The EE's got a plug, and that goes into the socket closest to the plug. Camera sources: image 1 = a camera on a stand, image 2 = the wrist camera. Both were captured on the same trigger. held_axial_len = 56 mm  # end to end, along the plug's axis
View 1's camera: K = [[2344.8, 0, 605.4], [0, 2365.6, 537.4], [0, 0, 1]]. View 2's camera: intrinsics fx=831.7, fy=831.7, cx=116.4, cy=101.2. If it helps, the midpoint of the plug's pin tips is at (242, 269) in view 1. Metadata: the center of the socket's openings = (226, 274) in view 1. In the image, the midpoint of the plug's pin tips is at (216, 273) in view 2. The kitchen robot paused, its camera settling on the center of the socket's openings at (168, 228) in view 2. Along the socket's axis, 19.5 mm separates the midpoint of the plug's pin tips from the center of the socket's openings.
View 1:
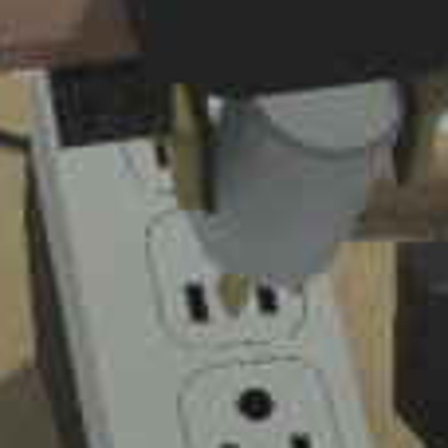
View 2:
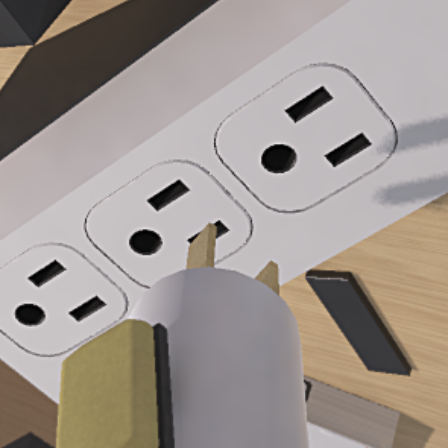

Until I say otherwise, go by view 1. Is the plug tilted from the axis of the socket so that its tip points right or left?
Left

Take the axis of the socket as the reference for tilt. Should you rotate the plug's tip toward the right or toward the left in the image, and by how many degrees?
Toward the right, 7°

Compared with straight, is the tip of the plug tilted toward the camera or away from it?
The tip is tilted 3° toward the camera.

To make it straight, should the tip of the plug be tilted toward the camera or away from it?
The tip should be tilted 3° away from the camera.

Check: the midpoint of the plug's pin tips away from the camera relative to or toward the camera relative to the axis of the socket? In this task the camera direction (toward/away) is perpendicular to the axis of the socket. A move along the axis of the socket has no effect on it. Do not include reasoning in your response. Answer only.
Toward

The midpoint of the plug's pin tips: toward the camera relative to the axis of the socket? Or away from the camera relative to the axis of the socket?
Toward

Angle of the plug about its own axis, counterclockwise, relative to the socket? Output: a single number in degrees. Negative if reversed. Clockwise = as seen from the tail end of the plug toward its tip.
18

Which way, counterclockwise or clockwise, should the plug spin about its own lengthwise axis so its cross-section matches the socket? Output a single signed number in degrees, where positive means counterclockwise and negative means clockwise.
-18
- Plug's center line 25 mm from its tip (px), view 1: (276, 191)
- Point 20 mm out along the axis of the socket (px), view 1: (235, 217)
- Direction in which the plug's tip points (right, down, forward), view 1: [-0.35, 0.42, 0.84]
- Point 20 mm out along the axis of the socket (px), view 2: (168, 300)
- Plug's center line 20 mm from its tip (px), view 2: (211, 352)
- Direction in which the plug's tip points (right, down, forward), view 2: [0.15, -0.42, 0.90]
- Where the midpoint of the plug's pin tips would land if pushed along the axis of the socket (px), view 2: (210, 204)
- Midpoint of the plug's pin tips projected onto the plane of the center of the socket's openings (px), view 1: (233, 323)
